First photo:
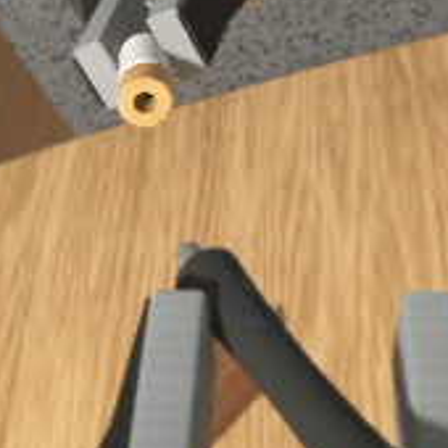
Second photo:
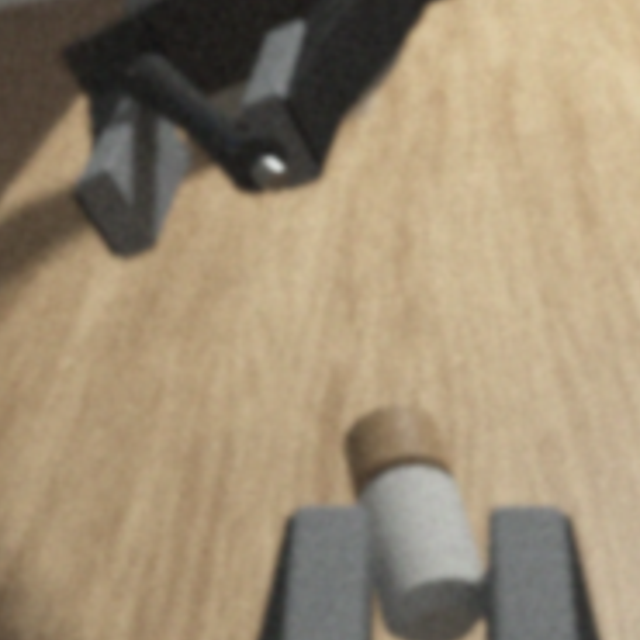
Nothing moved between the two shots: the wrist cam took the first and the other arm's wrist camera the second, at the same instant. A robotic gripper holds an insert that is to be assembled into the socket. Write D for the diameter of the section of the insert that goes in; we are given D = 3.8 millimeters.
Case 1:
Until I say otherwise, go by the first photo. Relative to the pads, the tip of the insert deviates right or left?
Left

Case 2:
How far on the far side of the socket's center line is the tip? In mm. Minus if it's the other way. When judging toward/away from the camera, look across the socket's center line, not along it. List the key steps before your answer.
The first photo: tip at (187, 253), socket at (145, 103)
The second photo: tip at (277, 181), socket at (390, 437)
Let g be the gap along the axis, d the offset away from the first photo's camera, and s the offset to the right in the first photo
s ≈ 5.2 mm
In the first photo it looks 19.6 mm out along the axis: 0.44 g + 0.9 d - 0.03 s = 19.6
In the second photo it looks 37.2 mm out along the axis: 0.73 g - 0.65 d - 0.2 s = 37.2
Solving: g = 50.1 mm, d = -2.5 mm
Final answer: -2.5

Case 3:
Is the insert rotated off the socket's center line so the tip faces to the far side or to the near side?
Far side

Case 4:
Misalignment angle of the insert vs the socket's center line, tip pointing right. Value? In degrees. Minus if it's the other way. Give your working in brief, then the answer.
Tip at (187, 253)
30 mm back along its center line: (301, 393)
If it were straight, that would be at (202, 421)
The difference has a component of 100.9 px right
At about 9.42 px/mm, that's 100.9 / 9.42 = 10.7 mm
Its tail end leans asin(10.7 / 30) = 21° that way, so its tip points left
Final answer: -21

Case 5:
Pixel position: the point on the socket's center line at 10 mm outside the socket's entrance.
(145, 129)

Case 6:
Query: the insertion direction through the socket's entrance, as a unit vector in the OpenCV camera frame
[-0.12, -0.64, 0.76]

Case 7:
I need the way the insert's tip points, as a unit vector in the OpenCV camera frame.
[-0.47, -0.55, 0.69]

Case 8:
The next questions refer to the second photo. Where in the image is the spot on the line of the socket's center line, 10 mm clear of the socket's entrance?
(372, 372)

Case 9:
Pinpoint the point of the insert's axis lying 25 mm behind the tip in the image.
(207, 125)

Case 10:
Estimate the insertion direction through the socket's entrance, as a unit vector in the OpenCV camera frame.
[0.21, 0.78, -0.59]

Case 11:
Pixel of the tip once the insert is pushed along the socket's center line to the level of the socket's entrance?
(334, 446)

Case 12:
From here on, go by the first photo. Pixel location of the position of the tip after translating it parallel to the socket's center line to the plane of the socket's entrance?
(173, 89)
